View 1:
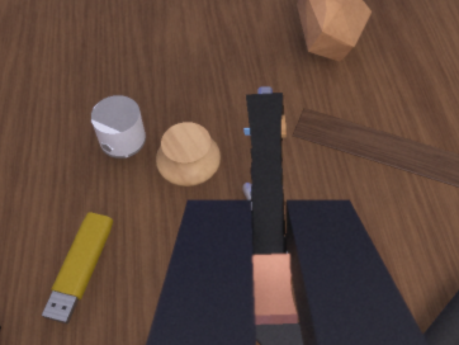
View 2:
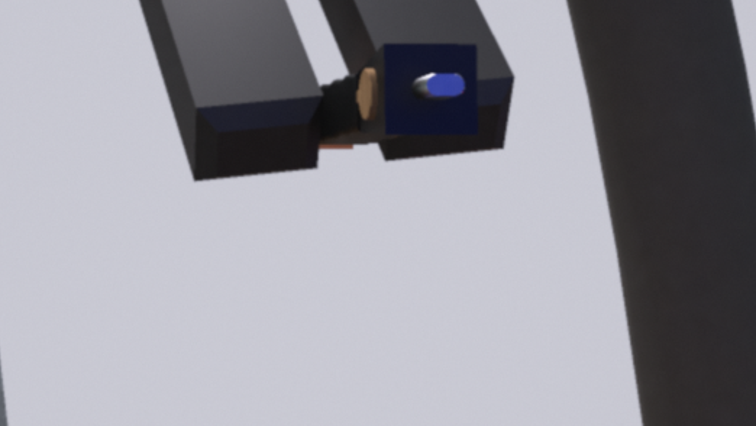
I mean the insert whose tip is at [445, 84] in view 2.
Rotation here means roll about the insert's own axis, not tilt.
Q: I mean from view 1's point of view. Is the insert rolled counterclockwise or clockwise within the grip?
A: Counterclockwise
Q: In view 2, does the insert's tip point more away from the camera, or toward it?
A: Toward
